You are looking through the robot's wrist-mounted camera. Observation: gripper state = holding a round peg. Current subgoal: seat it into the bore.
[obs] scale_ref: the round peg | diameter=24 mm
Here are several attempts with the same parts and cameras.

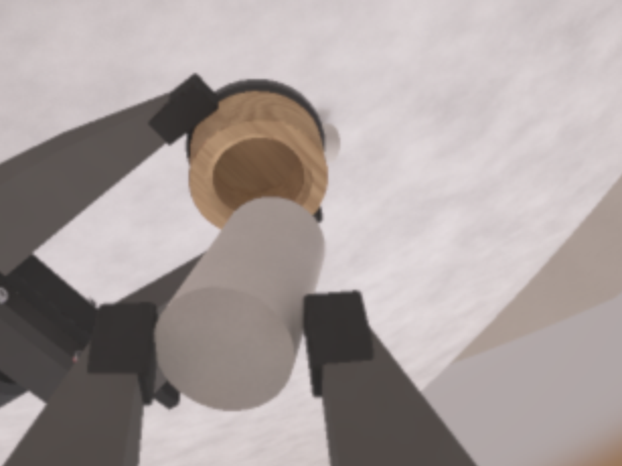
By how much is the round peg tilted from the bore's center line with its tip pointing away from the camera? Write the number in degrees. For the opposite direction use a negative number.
+16.6

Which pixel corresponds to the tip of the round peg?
(273, 247)

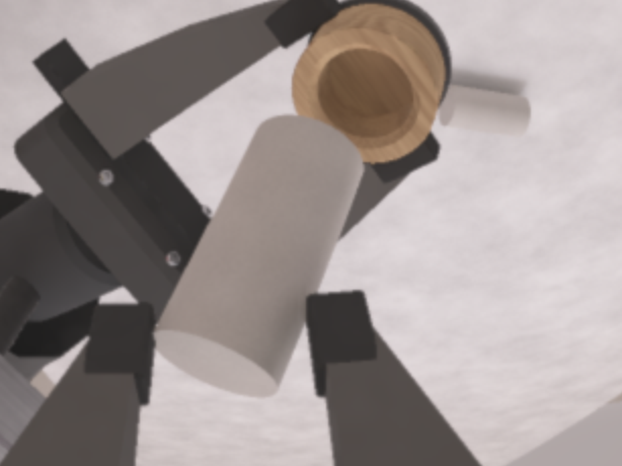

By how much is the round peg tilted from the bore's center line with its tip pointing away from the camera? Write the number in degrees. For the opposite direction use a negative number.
-19.7

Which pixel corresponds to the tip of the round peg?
(308, 155)

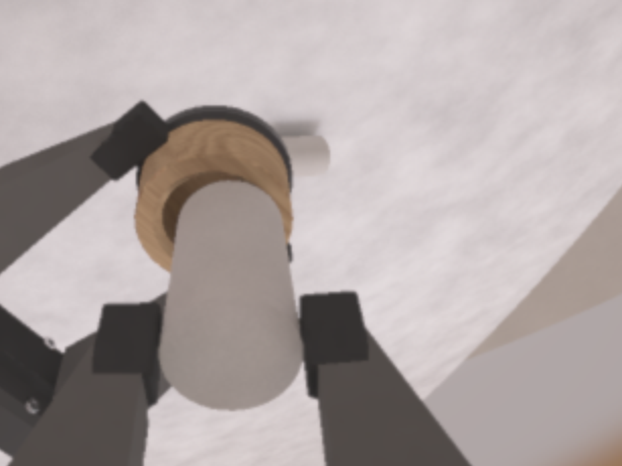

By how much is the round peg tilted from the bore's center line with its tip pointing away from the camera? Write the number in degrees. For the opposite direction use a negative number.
+9.5

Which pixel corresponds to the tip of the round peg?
(230, 229)

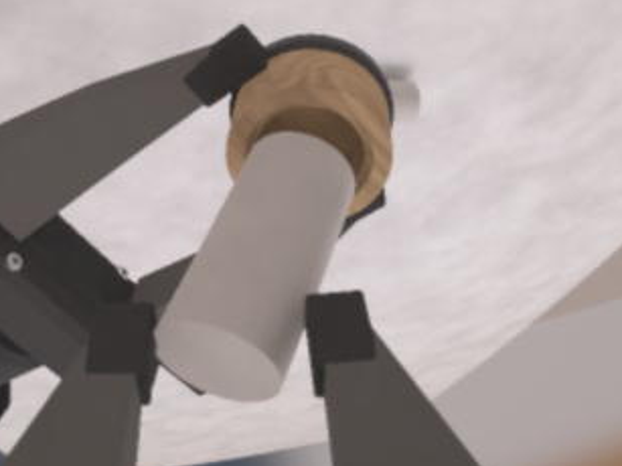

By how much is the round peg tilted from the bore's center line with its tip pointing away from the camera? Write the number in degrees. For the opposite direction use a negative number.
-8.6

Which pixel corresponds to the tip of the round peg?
(300, 175)

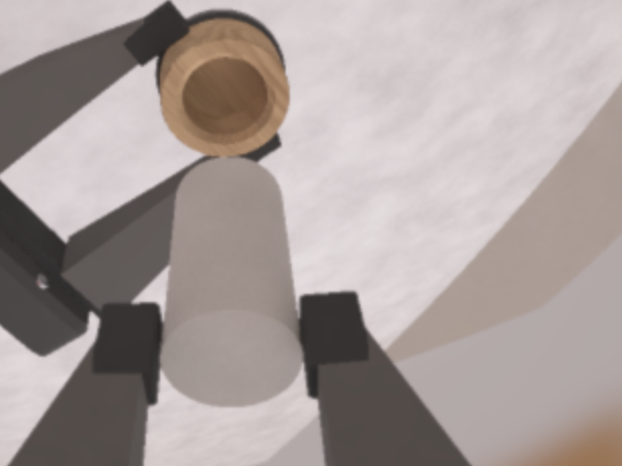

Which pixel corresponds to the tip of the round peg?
(229, 203)

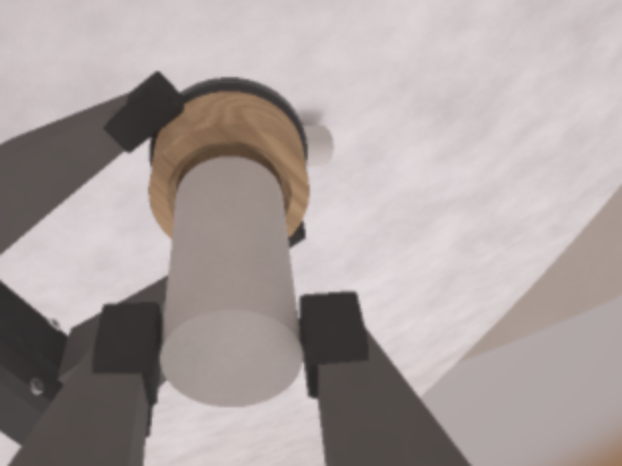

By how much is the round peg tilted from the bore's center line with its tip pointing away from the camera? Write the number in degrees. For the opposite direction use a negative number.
0.0

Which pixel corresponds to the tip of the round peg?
(229, 203)

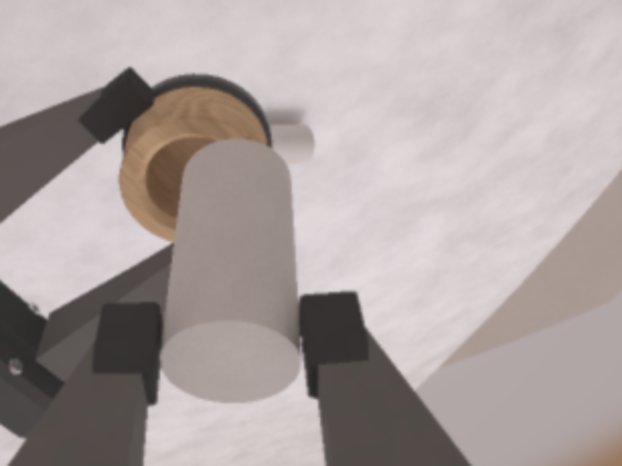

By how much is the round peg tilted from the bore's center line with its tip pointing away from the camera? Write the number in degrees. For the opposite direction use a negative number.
-7.7

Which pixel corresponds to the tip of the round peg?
(237, 183)

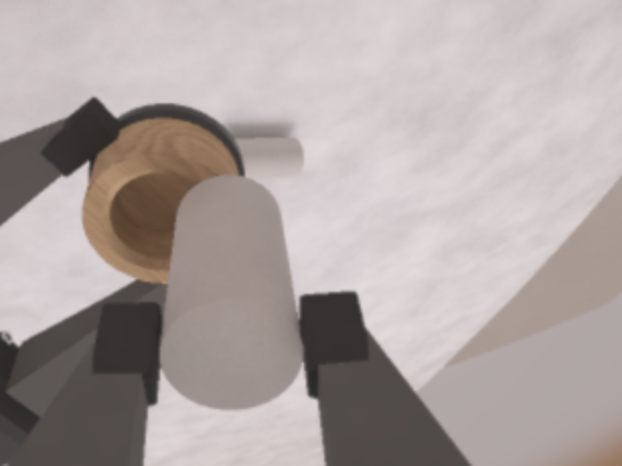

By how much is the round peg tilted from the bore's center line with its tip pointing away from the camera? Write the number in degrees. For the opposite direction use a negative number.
+7.3

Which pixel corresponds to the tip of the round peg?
(229, 223)
